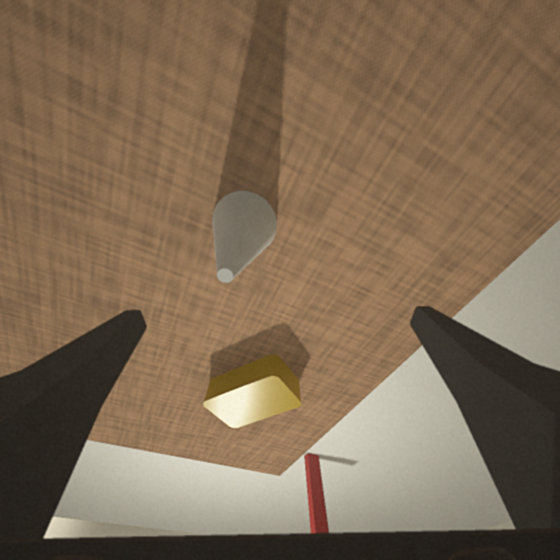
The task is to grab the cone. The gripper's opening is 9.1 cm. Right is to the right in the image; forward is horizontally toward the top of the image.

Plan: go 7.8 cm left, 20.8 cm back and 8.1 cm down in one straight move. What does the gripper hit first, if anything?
The bar of soap
